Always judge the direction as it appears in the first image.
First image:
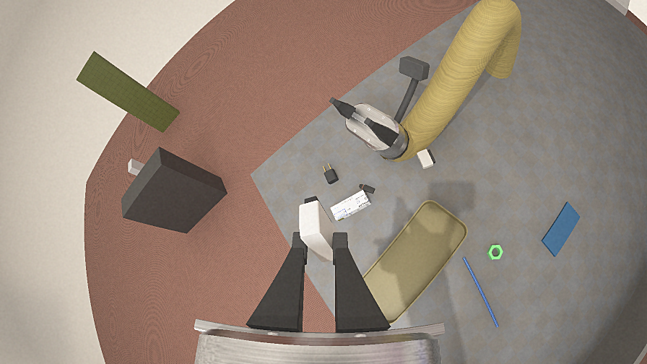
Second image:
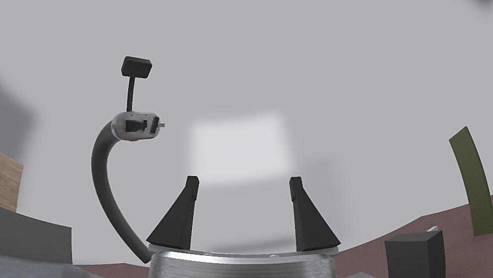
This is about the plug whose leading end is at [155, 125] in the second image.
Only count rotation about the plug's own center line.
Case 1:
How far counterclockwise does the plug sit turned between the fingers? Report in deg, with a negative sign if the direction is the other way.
20
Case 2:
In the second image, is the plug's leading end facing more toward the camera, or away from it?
toward
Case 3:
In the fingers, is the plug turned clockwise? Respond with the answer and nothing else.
no
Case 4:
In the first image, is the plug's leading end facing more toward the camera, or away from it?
away
